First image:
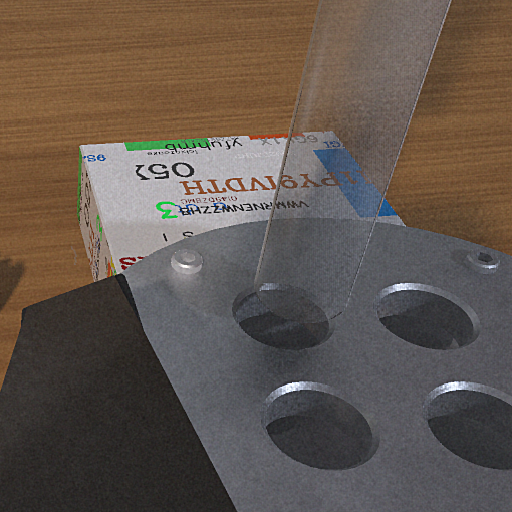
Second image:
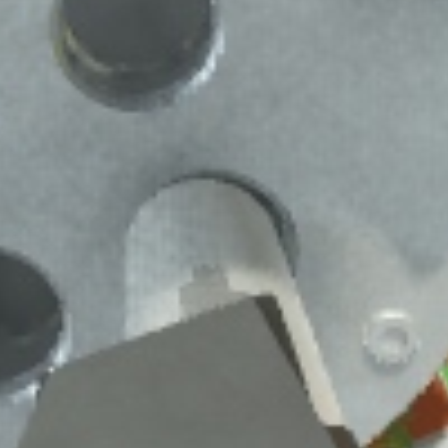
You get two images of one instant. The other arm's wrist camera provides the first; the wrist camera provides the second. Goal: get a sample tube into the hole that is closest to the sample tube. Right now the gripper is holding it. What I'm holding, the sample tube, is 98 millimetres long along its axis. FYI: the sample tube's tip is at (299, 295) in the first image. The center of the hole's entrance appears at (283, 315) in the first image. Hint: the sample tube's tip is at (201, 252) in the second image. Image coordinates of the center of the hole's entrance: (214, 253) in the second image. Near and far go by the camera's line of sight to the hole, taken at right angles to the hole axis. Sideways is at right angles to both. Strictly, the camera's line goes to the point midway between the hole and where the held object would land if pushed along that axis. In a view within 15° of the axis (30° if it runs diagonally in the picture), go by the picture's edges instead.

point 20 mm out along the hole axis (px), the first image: (306, 230)
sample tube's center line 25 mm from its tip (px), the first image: (332, 179)
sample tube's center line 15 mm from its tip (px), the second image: (208, 287)
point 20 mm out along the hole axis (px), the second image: (224, 299)
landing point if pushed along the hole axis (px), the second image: (198, 238)
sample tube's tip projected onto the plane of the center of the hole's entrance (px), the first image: (291, 322)
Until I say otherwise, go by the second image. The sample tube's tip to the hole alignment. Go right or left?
right
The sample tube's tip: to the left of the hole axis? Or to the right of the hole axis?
left
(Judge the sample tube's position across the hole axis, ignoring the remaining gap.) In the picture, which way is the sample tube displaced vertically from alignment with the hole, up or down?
Up
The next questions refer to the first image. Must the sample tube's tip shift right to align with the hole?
no
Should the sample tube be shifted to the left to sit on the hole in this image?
Yes
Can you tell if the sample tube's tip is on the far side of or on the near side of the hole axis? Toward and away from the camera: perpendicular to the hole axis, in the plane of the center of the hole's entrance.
near side
